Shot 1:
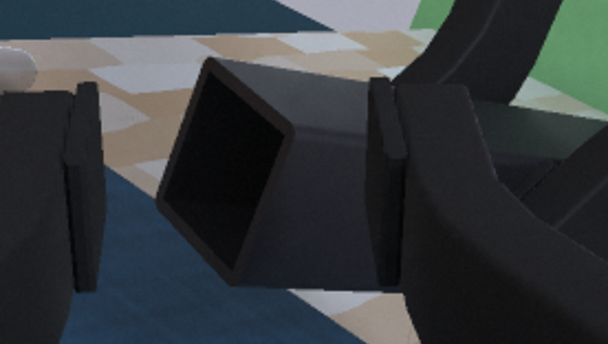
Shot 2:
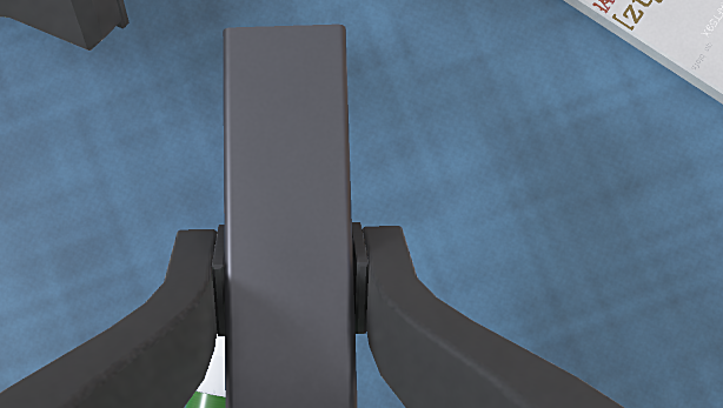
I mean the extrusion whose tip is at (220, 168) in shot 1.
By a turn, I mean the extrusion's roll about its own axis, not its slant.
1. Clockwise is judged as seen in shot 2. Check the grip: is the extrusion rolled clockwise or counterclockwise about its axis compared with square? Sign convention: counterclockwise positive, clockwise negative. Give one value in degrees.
2

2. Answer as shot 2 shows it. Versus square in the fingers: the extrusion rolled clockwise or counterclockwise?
counterclockwise

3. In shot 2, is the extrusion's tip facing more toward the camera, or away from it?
away
